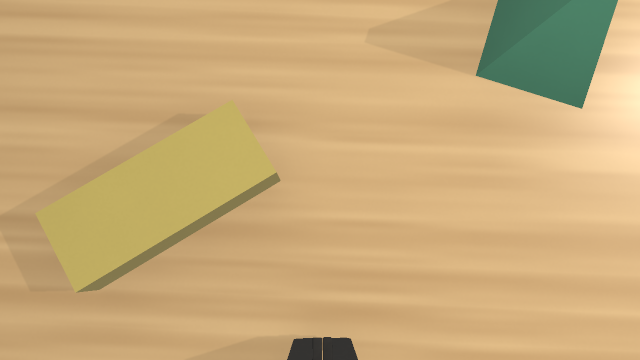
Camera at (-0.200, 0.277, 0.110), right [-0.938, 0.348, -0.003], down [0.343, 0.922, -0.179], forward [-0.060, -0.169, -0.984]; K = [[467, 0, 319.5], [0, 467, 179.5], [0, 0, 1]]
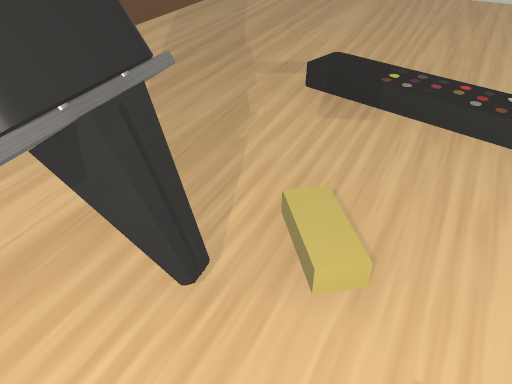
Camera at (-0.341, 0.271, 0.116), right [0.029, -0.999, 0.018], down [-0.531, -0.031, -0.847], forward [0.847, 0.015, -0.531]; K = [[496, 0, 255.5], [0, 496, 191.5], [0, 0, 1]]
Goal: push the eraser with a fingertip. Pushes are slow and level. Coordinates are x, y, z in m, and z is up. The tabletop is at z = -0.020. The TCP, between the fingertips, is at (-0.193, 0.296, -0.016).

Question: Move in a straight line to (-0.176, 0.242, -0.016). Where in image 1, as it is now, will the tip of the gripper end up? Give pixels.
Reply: (195, 174)

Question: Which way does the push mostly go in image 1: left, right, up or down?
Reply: up

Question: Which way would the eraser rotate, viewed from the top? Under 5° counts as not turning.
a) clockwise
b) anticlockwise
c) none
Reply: b

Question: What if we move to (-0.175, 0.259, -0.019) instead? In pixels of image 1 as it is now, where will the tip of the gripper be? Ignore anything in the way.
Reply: (213, 235)

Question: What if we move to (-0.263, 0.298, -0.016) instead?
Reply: (569, 257)
